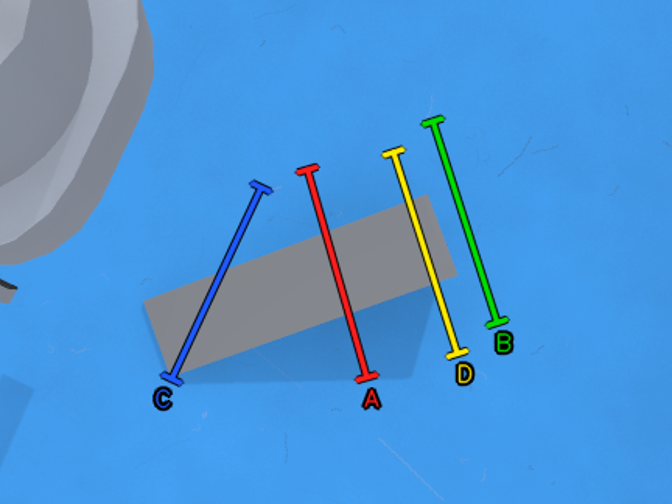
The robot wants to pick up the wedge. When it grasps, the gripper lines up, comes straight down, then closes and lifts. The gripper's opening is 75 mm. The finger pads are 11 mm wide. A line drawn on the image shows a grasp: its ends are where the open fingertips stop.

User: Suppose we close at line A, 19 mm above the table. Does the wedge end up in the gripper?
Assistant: Yes
